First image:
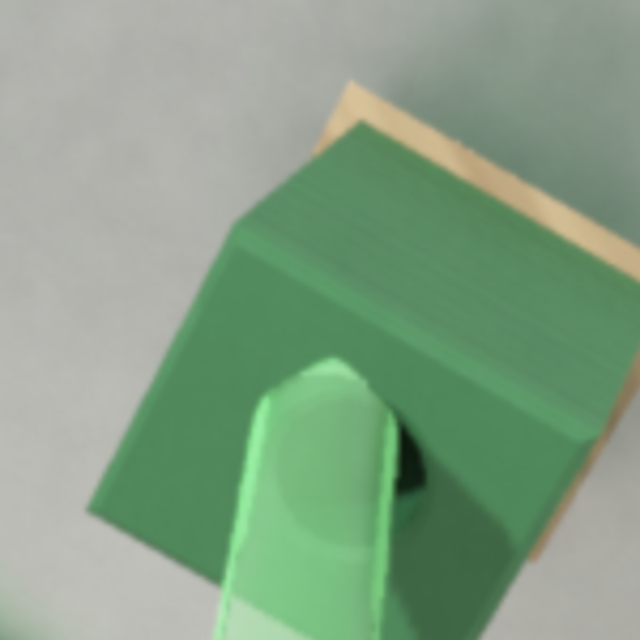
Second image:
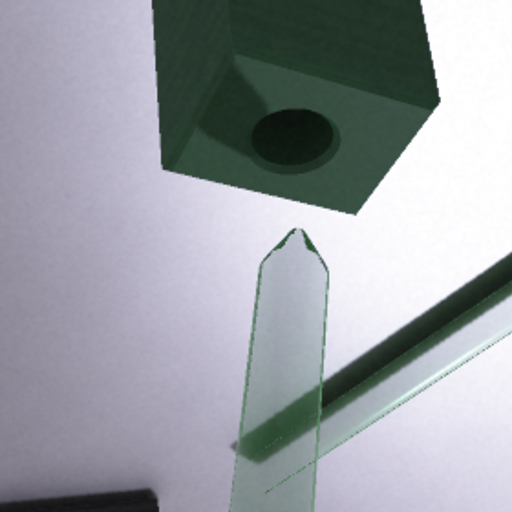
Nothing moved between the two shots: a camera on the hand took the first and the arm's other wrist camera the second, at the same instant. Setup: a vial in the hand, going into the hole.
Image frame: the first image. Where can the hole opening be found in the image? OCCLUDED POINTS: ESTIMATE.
[348, 477]
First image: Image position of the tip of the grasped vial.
[333, 374]
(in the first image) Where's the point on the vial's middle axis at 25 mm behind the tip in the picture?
[303, 593]
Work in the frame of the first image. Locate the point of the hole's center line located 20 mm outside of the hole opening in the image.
[278, 574]
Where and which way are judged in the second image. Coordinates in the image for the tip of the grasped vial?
[297, 234]
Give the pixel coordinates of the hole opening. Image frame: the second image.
[293, 142]
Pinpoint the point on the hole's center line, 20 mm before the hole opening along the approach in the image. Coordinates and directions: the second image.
[309, 275]
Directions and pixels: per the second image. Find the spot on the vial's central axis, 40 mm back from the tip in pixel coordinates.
[274, 476]
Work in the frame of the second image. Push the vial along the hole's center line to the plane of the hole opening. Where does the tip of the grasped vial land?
[292, 190]
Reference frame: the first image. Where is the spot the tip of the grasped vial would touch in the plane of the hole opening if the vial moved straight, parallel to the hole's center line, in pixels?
[356, 346]
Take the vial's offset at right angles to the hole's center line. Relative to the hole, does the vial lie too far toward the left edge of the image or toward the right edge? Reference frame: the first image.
It lies too far toward the right edge.
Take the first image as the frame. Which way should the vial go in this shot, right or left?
It should go left.
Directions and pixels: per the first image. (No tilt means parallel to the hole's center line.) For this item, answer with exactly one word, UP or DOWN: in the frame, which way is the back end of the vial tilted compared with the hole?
DOWN
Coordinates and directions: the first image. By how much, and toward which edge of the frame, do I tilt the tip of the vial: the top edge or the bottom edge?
14° toward the bottom edge
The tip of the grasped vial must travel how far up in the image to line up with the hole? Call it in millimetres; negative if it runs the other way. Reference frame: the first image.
-9
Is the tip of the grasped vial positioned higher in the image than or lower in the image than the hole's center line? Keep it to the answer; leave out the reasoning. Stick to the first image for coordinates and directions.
Higher
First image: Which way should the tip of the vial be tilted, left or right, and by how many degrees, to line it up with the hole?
Right, 8 degrees
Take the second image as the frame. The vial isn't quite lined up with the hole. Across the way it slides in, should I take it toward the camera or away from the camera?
toward
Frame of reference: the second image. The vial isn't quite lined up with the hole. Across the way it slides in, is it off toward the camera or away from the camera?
away
